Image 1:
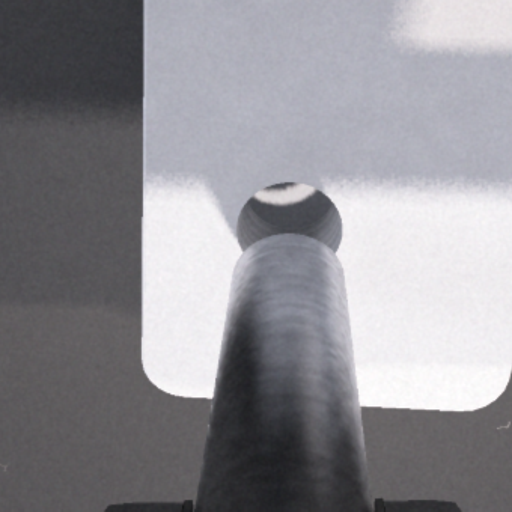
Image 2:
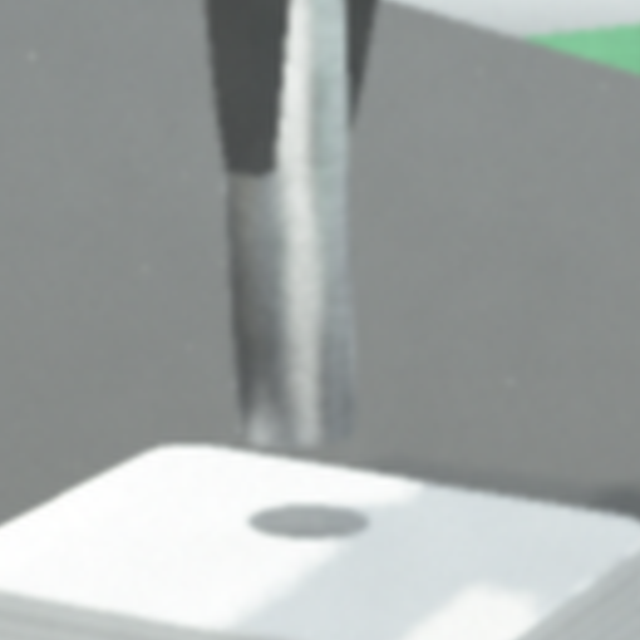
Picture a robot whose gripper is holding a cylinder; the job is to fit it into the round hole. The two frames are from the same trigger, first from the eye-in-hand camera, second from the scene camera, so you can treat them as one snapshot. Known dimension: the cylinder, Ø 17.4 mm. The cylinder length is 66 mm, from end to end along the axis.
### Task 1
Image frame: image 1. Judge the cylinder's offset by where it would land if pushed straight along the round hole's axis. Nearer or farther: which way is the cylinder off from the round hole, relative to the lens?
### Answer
Farther
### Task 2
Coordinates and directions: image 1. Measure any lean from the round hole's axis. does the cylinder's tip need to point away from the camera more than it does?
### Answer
yes
